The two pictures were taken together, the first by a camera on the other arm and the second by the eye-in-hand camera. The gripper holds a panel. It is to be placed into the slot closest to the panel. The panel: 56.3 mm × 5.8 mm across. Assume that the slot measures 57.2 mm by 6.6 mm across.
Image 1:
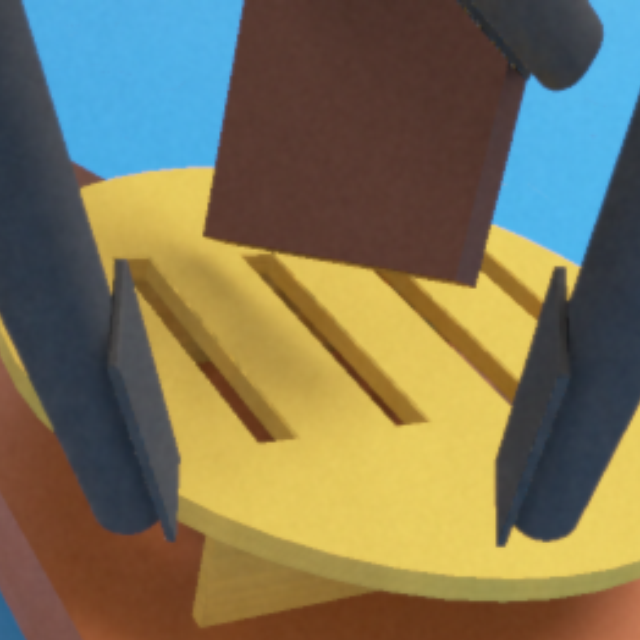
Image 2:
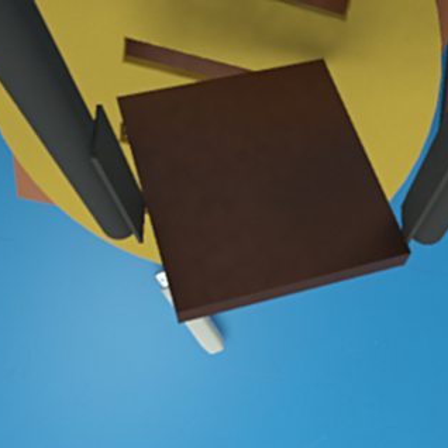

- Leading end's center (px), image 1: (329, 260)
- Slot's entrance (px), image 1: (328, 331)
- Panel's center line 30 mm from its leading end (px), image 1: (370, 61)
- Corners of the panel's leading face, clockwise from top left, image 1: (202, 236), (455, 281), (475, 289), (225, 244)
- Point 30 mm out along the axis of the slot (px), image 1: (369, 156)
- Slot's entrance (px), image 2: (224, 75)
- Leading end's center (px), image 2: (223, 84)
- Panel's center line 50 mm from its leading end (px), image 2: (280, 241)
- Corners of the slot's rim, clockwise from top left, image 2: (123, 37), (323, 89), (316, 110), (122, 61)
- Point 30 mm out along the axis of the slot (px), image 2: (216, 128)
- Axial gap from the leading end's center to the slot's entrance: 13.0 mm
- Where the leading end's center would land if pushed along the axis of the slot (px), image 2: (226, 64)
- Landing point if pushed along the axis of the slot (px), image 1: (313, 332)
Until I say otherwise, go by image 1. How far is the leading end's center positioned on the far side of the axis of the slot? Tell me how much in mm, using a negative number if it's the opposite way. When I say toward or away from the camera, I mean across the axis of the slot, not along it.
-2.0
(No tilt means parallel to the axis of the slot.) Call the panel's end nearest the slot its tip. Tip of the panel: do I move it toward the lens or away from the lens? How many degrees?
Away from the lens, 27°
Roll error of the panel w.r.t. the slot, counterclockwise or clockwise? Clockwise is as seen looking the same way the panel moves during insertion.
Counterclockwise
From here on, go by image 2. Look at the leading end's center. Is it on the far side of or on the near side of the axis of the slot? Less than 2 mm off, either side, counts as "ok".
Near side
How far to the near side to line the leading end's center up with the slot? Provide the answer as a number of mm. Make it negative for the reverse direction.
-3.3
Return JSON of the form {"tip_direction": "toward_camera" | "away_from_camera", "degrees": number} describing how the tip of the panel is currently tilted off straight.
{"tip_direction": "toward_camera", "degrees": 17}
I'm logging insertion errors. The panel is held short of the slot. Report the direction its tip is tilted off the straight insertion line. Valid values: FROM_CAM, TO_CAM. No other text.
TO_CAM
